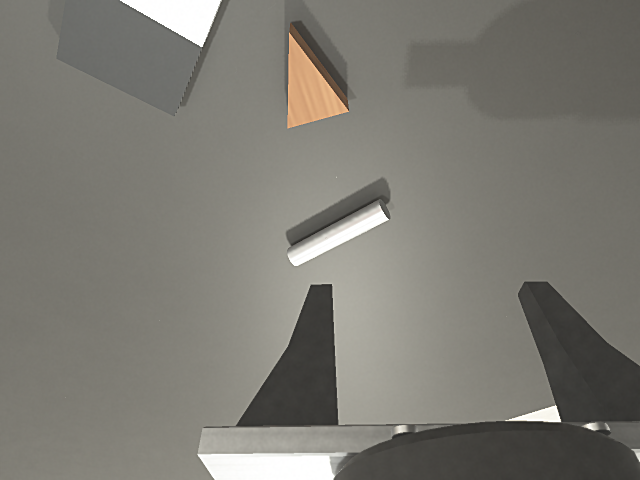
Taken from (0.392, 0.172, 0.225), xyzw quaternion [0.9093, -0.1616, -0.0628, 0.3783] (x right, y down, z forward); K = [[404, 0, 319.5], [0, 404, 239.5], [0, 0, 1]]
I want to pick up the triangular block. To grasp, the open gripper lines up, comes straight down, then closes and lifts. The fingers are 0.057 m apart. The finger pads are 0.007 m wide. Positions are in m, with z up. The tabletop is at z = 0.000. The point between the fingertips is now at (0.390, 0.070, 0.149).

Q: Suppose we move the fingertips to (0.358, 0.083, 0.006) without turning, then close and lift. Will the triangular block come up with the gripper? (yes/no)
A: yes

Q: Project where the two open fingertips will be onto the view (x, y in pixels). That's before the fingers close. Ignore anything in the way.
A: (261, 81) and (364, 79)

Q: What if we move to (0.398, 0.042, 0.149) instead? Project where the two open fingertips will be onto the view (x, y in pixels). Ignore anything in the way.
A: (379, 332) and (545, 329)

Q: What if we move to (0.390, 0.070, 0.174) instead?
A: (334, 365) and (555, 362)

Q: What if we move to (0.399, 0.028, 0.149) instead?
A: (391, 350) and (547, 348)

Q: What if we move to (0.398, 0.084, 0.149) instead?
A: (343, 253) and (552, 251)

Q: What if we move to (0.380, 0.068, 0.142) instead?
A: (302, 281) and (479, 278)

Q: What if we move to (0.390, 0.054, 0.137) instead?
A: (345, 287) and (508, 285)

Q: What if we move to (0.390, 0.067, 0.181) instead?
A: (338, 396) and (566, 393)
